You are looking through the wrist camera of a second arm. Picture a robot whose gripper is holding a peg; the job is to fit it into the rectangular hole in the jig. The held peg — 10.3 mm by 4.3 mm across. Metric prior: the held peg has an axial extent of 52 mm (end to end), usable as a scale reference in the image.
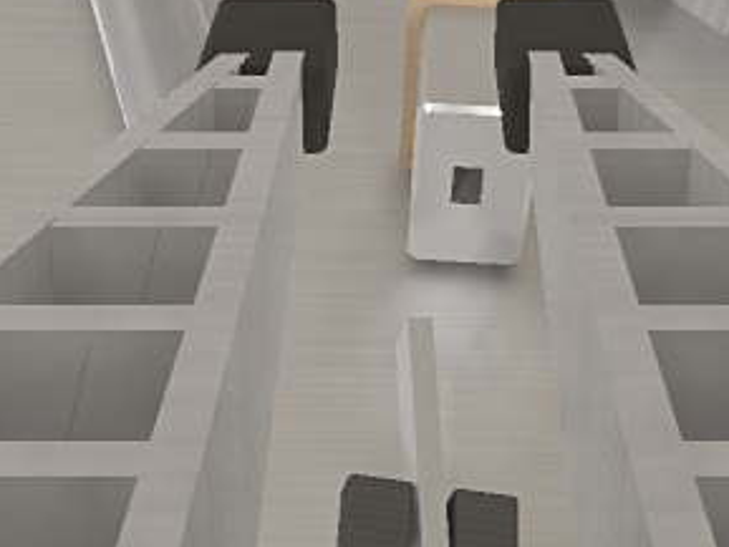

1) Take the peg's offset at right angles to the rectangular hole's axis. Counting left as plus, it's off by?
8.3 mm
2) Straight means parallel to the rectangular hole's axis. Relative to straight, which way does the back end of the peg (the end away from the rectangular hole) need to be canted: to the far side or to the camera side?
Camera side
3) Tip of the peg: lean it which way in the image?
Right
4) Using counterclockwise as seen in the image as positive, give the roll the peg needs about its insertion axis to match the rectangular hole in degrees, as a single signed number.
10.0
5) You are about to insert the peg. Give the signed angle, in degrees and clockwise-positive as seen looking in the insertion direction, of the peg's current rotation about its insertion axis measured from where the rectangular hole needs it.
+10.0°
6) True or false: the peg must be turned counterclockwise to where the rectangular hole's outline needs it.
True
